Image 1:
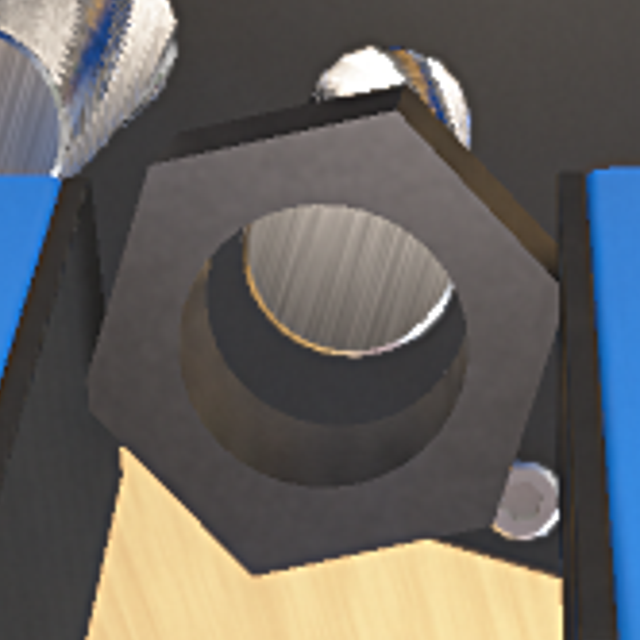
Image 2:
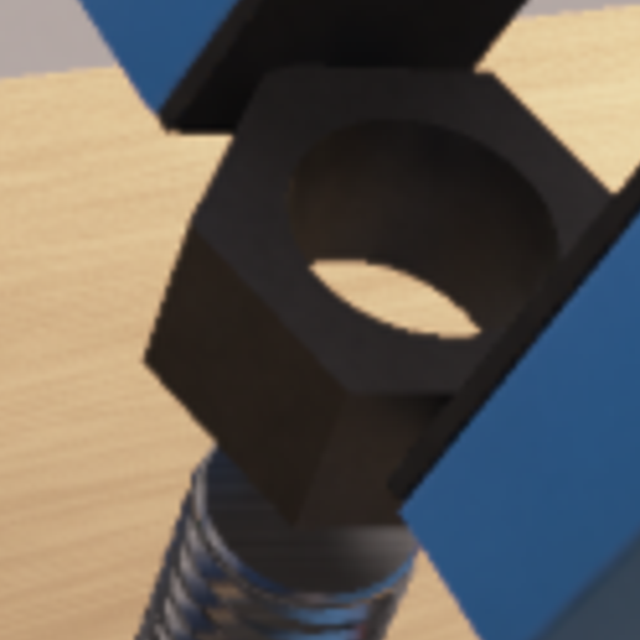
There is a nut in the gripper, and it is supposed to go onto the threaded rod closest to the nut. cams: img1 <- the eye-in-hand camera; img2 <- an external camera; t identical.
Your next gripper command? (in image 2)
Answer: It's lined up and straight, so slide it straight on.
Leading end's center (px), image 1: (338, 297)
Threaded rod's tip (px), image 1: (351, 251)
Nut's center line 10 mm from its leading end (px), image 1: (323, 346)
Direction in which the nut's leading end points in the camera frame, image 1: [0.00, -0.15, 0.99]
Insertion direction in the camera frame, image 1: [0.00, -0.15, 0.99]
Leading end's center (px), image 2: (367, 366)
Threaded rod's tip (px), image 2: (311, 503)
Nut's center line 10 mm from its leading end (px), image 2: (422, 227)
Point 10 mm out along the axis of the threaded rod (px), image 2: (362, 373)
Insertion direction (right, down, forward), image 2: [-0.28, 0.67, 0.68]
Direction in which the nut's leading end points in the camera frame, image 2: [-0.28, 0.67, 0.69]
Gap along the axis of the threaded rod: 0.010 m
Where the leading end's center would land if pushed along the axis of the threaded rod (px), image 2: (314, 502)
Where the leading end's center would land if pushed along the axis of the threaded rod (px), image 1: (351, 254)
